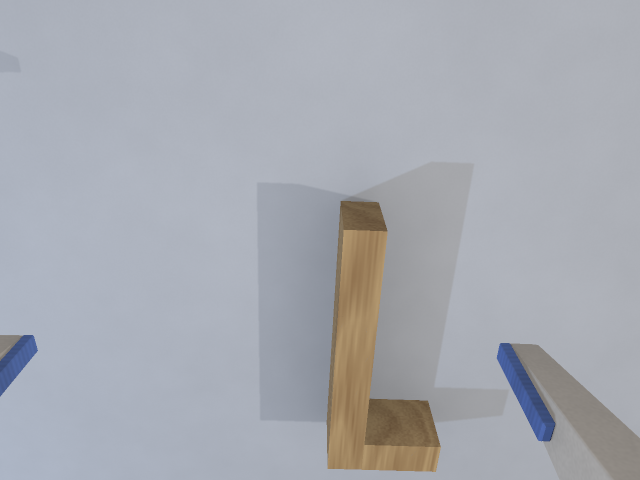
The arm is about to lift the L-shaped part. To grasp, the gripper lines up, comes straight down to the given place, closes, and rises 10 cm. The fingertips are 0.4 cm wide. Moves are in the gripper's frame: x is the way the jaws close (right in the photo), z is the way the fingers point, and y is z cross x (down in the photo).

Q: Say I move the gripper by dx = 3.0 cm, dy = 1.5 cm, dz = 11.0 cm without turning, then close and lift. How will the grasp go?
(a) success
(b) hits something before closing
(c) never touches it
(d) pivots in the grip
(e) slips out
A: a
